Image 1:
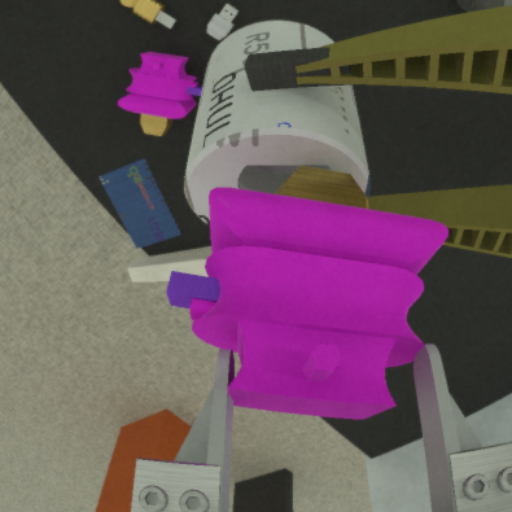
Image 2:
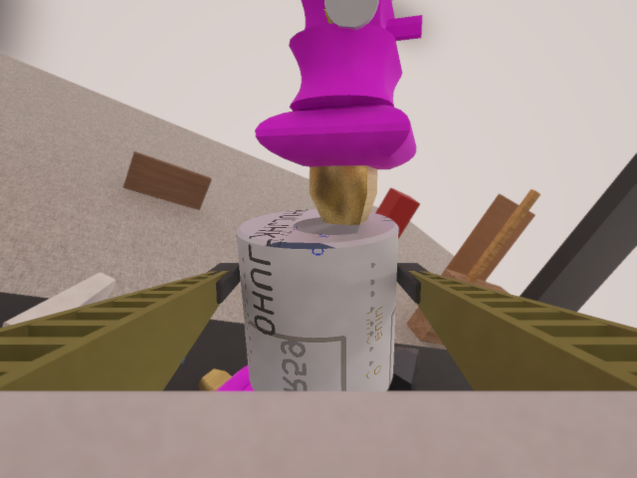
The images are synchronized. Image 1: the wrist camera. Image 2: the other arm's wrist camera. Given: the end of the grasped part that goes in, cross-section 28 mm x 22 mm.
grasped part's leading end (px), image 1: (322, 180)
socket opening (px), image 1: (286, 185)
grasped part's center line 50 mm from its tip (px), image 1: (311, 337)
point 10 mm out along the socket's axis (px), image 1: (287, 210)
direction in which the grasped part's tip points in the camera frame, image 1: [0.11, -0.82, 0.56]
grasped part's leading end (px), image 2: (349, 221)
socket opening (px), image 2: (334, 224)
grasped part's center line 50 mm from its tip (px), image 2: (351, 70)
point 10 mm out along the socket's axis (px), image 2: (333, 199)
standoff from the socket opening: 3.6 mm
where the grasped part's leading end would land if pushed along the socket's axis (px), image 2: (349, 231)
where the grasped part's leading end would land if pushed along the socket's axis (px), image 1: (321, 171)

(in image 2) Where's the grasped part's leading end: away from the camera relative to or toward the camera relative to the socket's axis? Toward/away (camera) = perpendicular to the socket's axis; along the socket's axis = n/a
toward

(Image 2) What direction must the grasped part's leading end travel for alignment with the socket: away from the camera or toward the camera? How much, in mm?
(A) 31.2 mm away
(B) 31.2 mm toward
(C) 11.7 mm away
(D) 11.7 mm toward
C

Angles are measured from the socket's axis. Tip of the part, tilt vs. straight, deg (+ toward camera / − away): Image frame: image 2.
6°

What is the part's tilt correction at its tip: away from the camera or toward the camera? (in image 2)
The tip needs 6° away from the camera.

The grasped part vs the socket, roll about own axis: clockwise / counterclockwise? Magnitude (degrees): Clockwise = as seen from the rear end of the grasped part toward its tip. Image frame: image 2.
clockwise, 6 degrees

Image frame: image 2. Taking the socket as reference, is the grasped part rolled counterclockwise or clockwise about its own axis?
clockwise

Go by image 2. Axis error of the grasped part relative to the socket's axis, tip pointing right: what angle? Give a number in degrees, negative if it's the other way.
-1

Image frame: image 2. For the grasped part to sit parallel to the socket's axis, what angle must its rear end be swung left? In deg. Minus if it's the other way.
1

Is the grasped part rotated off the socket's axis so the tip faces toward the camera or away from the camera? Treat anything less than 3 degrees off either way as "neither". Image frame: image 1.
neither

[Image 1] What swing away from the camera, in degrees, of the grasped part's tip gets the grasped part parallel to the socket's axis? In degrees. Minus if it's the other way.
-1
